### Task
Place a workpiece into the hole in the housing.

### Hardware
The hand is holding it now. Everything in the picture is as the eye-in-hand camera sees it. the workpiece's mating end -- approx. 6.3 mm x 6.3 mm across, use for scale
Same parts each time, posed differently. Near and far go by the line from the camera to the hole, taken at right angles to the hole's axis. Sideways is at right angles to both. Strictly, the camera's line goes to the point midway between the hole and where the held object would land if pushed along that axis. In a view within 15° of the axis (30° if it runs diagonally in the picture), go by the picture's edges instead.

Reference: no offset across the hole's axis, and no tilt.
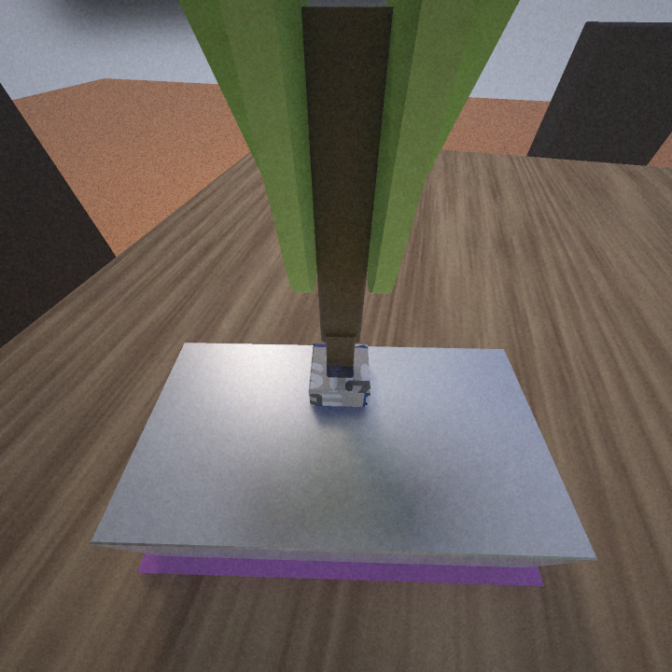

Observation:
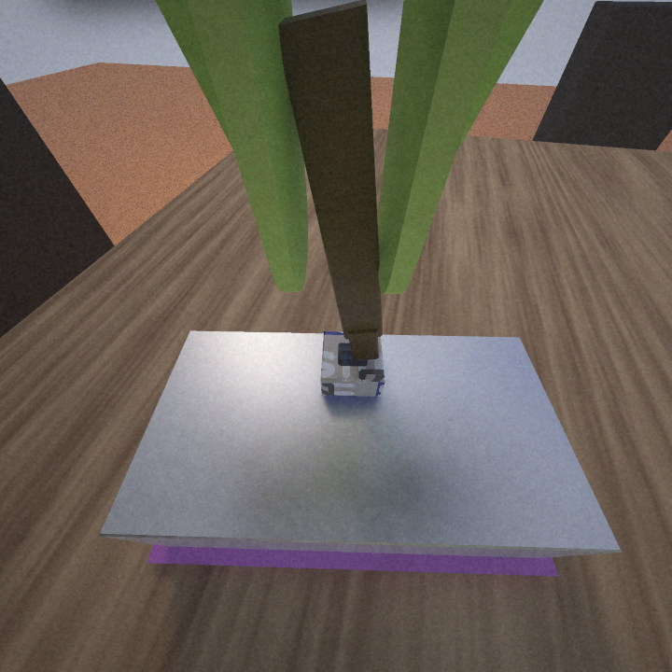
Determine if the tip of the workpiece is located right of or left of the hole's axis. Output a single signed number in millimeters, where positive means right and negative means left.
3
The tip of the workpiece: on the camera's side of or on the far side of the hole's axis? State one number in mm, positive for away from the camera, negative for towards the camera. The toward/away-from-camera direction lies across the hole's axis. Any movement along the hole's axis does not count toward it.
1
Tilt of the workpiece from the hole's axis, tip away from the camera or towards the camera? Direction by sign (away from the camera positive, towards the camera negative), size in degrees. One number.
3

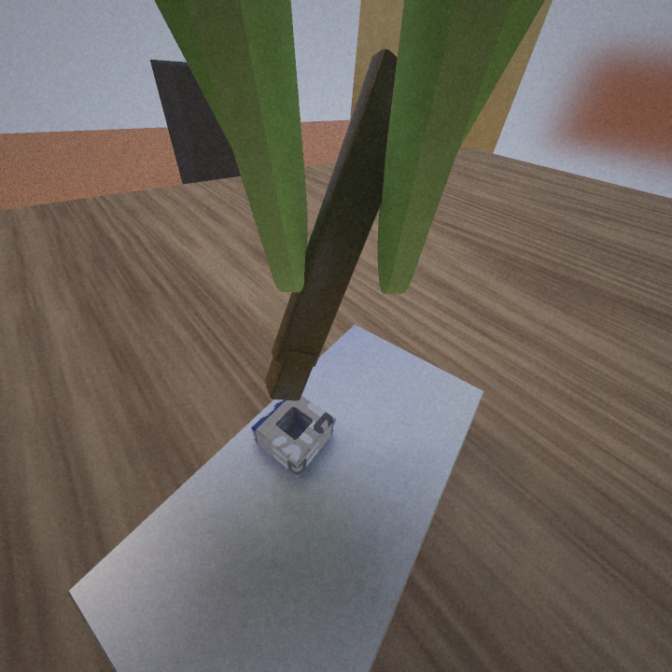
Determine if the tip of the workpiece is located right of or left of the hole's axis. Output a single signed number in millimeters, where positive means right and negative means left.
-2
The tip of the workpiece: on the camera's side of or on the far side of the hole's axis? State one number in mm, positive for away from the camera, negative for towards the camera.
-2
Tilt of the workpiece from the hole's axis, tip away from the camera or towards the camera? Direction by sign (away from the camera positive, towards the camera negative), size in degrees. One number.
-20

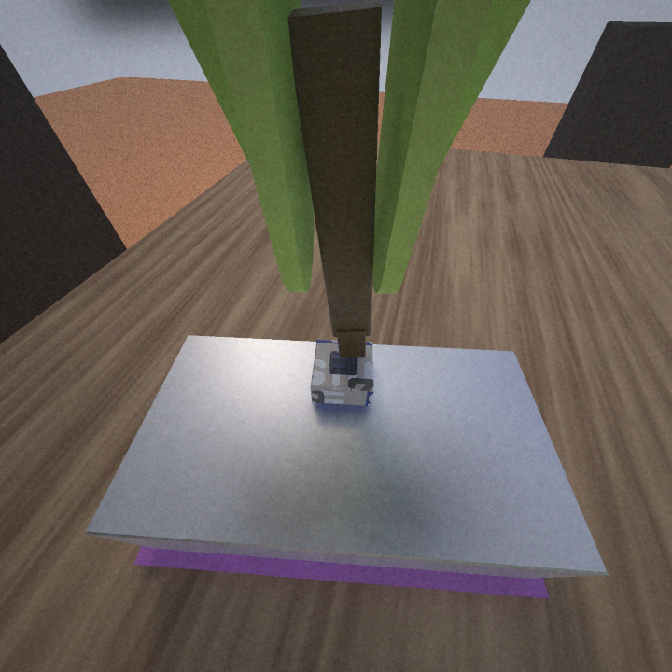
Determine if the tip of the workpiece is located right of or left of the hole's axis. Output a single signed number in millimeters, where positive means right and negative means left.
2
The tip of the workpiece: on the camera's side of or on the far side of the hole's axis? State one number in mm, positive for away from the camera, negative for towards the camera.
3
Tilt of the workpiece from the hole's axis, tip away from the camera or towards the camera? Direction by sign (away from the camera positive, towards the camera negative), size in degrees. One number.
5

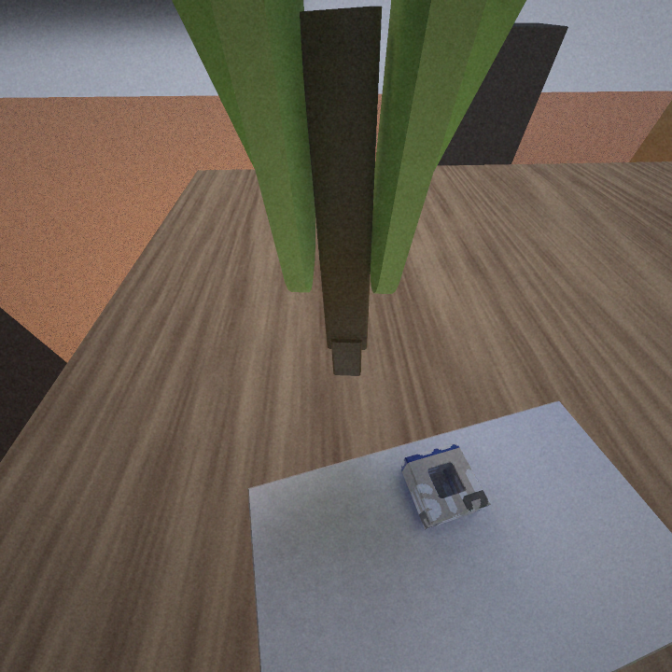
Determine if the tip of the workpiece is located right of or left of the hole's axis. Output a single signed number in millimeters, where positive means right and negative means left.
-30
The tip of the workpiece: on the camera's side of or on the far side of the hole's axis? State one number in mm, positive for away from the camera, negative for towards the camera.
7
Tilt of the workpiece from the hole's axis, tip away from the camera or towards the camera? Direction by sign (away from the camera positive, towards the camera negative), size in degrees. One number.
-5

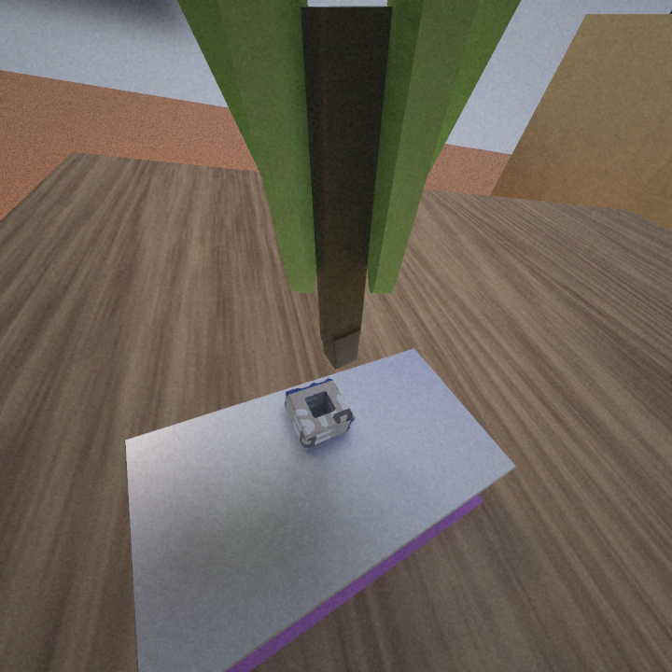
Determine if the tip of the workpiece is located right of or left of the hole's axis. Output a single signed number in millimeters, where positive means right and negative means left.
2
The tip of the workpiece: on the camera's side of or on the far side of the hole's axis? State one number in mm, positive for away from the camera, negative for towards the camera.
3
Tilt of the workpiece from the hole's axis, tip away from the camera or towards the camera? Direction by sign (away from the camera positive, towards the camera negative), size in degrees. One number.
6

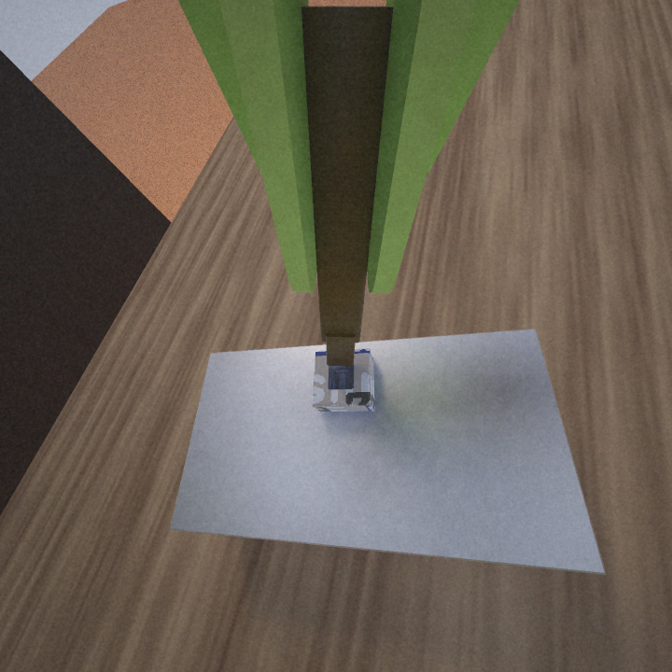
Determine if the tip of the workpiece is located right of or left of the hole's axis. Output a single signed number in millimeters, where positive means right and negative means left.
1
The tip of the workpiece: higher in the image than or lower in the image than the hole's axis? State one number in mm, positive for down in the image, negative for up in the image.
-3
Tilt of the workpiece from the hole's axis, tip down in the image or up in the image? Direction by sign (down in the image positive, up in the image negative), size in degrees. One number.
15

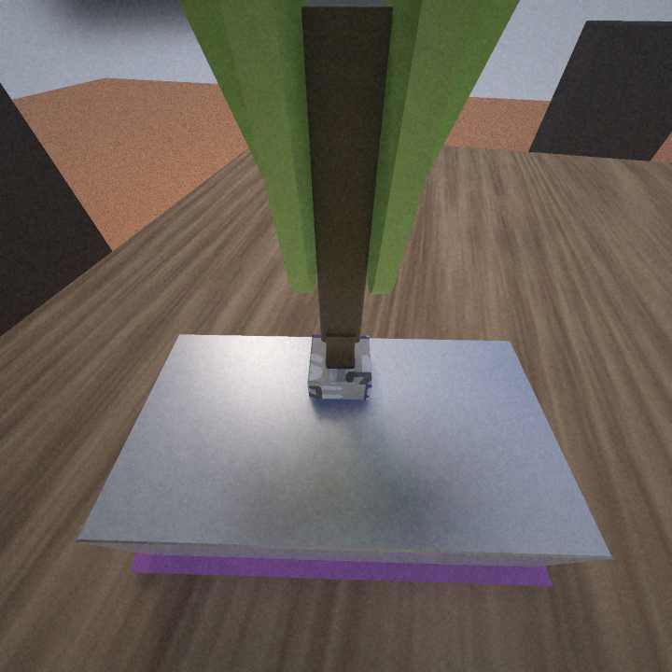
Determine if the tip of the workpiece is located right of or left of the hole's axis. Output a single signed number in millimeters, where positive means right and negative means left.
0
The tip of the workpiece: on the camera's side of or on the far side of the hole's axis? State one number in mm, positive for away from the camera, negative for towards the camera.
0
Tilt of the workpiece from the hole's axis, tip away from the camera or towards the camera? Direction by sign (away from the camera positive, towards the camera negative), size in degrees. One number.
0
